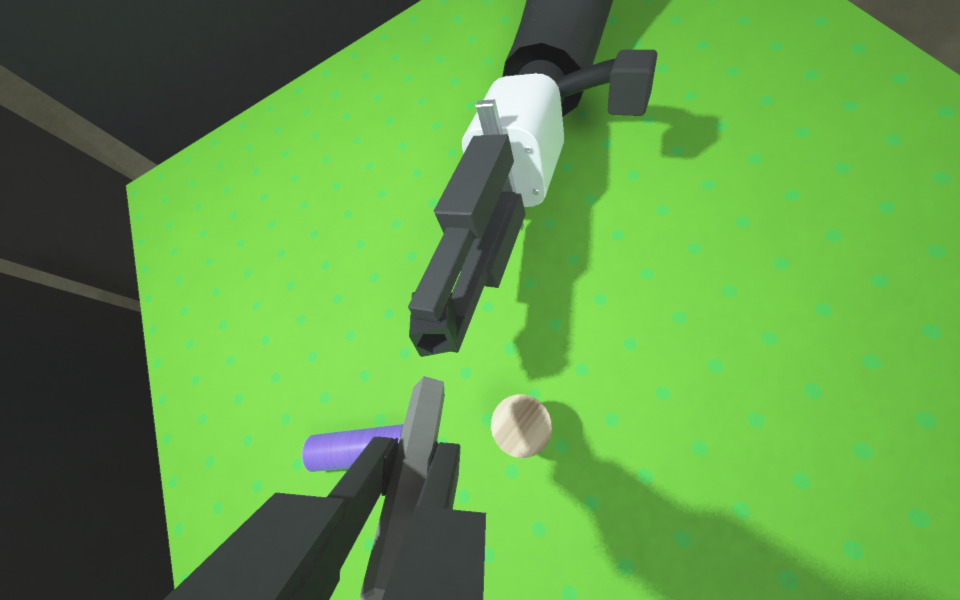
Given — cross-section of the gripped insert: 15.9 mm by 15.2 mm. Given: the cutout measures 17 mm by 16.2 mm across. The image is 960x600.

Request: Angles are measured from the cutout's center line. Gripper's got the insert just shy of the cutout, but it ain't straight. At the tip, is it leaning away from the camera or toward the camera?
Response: Away
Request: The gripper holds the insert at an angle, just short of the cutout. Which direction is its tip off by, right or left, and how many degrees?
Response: Right, 8 degrees
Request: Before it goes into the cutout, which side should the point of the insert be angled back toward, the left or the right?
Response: It should be angled back toward the left.
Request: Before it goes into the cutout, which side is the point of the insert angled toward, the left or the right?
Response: It's angled toward the right.
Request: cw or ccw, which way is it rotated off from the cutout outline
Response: cw
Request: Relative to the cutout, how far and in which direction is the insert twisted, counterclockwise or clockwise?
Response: It's twisted 12° clockwise.
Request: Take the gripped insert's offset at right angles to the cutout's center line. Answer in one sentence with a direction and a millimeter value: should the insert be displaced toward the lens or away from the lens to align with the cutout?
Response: It should be displaced 6.3 mm toward the lens.
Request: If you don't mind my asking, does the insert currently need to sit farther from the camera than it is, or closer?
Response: closer
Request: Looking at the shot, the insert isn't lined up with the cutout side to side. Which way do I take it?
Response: Right
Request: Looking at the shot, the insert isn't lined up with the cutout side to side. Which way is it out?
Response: Left
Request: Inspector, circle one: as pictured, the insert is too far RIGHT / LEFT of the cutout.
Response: Left
